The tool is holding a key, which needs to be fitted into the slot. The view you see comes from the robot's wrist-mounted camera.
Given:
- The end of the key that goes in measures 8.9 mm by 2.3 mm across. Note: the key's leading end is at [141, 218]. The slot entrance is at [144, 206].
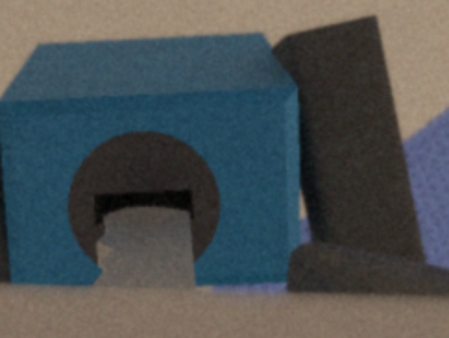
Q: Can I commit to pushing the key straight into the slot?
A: Yes. It's lined up and straight, so guide it straight in.
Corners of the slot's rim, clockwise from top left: [93, 193], [193, 189], [194, 219], [95, 224]
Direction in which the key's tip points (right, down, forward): [0.01, -0.29, 0.96]
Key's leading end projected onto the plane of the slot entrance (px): [142, 207]
